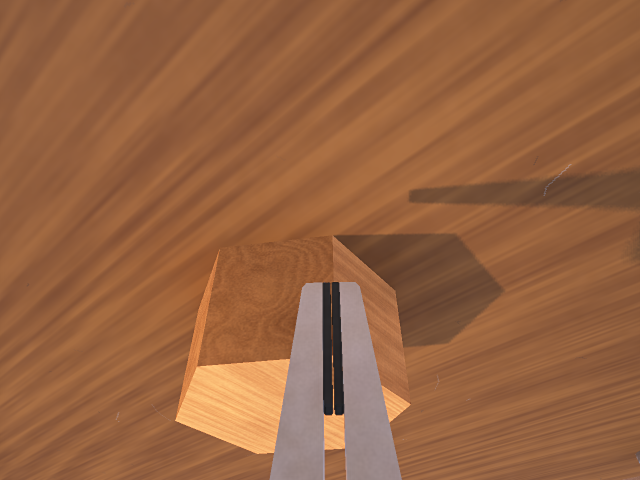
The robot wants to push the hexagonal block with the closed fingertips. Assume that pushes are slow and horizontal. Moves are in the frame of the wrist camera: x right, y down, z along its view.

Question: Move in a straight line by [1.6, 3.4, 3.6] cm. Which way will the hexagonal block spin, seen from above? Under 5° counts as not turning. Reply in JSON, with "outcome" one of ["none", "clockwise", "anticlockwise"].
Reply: {"outcome": "clockwise"}

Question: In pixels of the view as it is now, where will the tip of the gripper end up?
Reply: [376, 379]

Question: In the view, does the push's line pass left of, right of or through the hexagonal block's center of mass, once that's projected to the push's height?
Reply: Right of it

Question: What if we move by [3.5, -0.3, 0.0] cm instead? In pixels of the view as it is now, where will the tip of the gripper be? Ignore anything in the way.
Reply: [470, 276]

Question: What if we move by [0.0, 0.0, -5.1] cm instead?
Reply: [338, 321]
